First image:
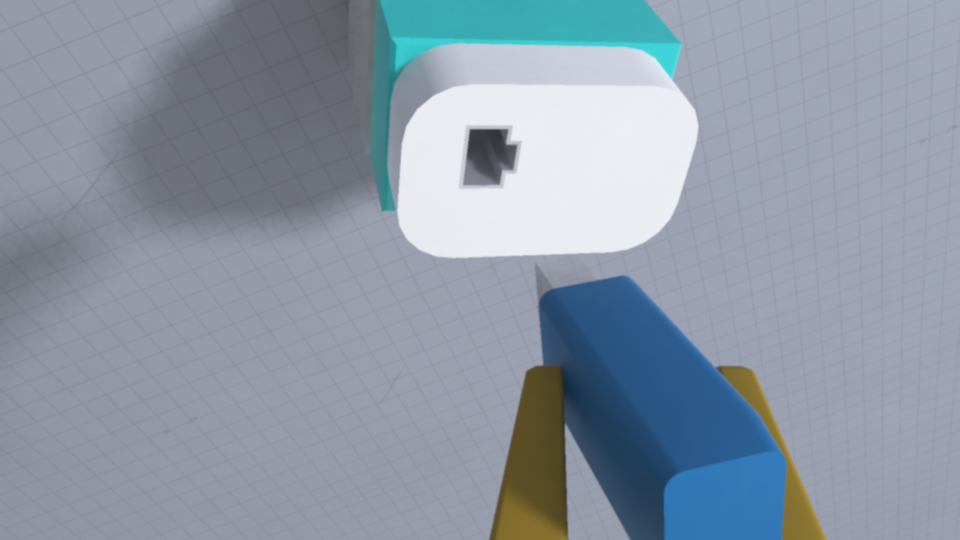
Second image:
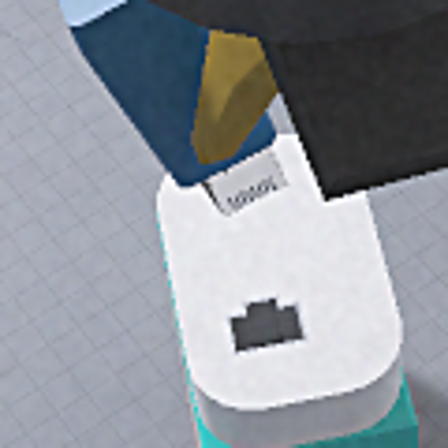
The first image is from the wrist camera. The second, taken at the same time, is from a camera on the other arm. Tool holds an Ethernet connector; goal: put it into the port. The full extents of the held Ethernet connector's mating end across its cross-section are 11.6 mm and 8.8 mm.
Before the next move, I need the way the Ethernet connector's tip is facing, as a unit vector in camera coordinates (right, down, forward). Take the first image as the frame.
[-0.23, -0.40, 0.89]
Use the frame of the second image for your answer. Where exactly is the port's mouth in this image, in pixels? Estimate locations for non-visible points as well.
(266, 328)
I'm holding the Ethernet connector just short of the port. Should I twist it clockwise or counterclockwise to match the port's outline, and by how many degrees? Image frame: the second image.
Clockwise, 8.9 degrees.
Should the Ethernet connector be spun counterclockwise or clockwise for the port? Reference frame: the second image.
Clockwise
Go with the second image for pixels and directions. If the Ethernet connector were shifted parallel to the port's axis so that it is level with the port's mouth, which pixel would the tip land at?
(265, 311)
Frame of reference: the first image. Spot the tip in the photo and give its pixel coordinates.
(557, 290)
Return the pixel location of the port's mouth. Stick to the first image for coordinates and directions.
(485, 157)
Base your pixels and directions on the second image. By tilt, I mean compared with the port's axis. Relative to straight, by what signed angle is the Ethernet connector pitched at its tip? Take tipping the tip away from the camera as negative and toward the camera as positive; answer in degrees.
-1.5°
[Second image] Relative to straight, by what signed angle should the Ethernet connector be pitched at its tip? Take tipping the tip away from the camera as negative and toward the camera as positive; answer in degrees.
+1.5°
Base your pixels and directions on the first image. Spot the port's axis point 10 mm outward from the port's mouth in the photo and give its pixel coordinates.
(496, 187)
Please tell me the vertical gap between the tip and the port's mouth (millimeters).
38.1 mm
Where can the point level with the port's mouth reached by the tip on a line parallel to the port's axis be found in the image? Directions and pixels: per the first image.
(503, 160)
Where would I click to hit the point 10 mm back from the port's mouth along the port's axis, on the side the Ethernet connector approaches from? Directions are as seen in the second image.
(262, 298)
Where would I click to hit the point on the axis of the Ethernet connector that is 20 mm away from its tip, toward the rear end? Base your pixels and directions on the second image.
(205, 118)
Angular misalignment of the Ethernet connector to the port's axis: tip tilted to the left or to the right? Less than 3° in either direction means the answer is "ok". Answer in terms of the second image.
Right
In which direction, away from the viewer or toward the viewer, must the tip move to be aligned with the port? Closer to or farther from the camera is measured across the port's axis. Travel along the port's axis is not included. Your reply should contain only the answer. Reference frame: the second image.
Toward
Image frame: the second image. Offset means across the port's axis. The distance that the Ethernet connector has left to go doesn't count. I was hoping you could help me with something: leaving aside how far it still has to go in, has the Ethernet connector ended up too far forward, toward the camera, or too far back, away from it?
back
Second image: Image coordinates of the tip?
(250, 186)
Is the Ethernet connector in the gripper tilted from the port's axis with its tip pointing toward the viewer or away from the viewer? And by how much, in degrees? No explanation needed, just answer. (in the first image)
Away, 14.4°
